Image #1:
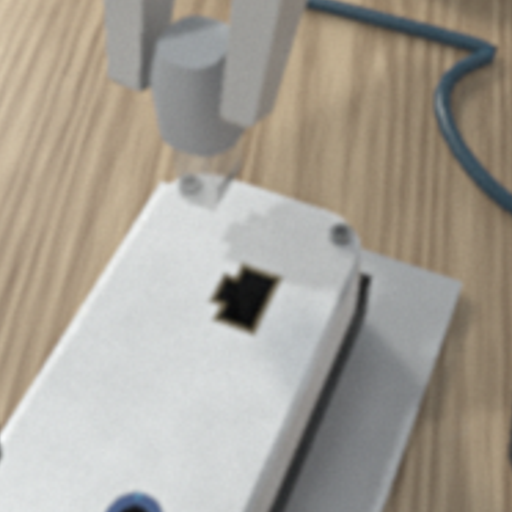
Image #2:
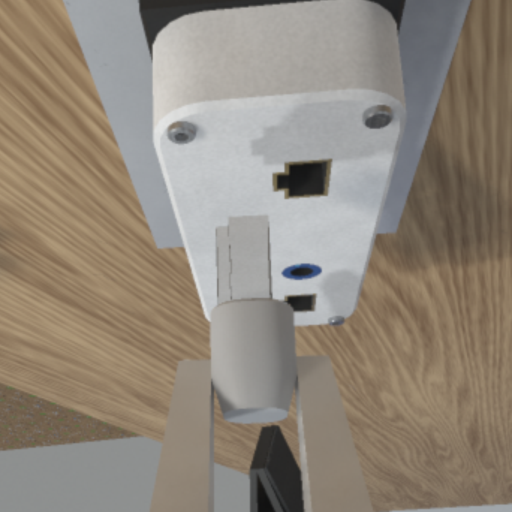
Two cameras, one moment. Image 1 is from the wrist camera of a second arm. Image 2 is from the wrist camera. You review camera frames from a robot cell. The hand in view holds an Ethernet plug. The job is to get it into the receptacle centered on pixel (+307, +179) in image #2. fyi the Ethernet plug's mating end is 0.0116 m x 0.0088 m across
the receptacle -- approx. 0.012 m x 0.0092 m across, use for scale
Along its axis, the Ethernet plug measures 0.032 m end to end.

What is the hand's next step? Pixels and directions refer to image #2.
Shift the Ethernet plug 10.9 mm right and 11.5 mm farther from the camera. Then push it straight in.
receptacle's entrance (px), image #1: (248, 298)
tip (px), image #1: (212, 182)
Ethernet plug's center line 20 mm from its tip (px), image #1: (202, 101)
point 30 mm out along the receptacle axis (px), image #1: (240, 197)
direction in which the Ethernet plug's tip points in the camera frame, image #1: [0.00, 0.56, 0.83]
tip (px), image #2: (248, 231)
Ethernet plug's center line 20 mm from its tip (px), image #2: (252, 342)
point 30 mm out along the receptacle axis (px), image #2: (317, 330)
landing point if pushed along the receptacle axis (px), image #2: (245, 151)
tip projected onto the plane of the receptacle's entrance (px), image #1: (218, 233)
